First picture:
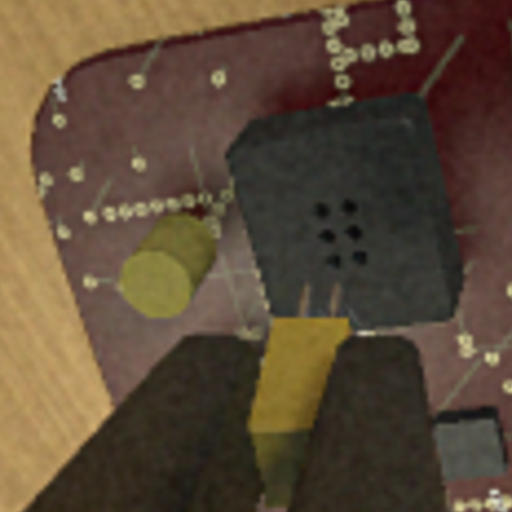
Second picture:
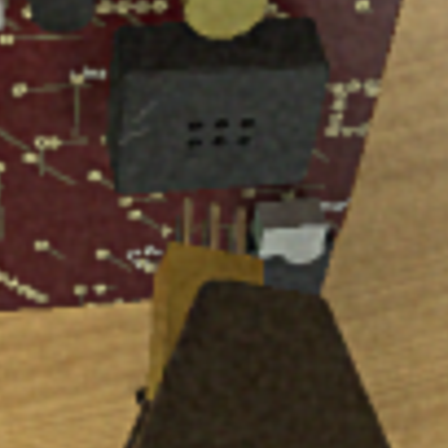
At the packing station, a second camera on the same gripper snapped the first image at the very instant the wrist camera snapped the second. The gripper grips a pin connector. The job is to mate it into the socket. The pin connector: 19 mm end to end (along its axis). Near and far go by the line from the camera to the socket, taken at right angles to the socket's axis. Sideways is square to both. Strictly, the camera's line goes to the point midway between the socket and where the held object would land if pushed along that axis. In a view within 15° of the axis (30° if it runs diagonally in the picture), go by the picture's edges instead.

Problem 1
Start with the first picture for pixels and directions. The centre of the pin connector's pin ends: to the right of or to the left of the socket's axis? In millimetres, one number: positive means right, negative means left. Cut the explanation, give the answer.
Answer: +1.7
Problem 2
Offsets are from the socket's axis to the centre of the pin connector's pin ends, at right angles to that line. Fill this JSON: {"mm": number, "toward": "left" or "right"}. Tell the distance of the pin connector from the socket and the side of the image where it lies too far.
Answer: {"mm": 1.7, "toward": "right"}
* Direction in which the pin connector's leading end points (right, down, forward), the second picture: [0.01, -0.70, 0.71]
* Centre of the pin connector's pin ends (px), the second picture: (209, 214)
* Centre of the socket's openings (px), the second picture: (220, 133)
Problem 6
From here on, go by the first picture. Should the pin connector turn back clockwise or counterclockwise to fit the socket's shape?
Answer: counterclockwise
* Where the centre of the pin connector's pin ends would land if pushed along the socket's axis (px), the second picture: (192, 136)
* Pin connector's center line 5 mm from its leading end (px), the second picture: (208, 258)
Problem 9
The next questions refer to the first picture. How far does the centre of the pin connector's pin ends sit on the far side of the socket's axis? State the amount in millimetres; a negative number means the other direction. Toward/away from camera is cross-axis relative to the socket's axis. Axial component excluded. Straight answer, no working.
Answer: +2.1
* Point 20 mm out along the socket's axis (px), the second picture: (259, 298)
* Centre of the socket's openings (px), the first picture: (340, 235)
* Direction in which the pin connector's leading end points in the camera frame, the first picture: [0.00, -0.61, 0.79]
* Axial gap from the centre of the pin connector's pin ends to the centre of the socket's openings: 9.9 mm
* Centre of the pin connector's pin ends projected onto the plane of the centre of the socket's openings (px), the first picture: (349, 262)
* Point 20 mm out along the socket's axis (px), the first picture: (288, 342)
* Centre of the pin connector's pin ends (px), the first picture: (325, 312)
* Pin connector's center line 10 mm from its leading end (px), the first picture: (310, 391)
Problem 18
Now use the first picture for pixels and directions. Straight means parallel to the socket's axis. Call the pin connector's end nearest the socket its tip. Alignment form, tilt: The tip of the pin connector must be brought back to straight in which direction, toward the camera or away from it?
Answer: The tip must be brought back 7° away from the camera.
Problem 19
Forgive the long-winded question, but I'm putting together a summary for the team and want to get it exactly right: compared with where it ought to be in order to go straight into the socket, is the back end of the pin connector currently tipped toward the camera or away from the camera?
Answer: Away
